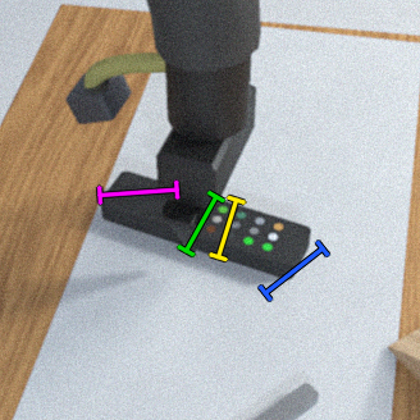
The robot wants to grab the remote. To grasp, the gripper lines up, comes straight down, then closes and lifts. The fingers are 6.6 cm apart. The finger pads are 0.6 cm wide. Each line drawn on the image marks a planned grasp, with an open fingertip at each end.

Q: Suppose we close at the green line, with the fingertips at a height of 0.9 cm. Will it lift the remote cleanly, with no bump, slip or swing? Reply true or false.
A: true
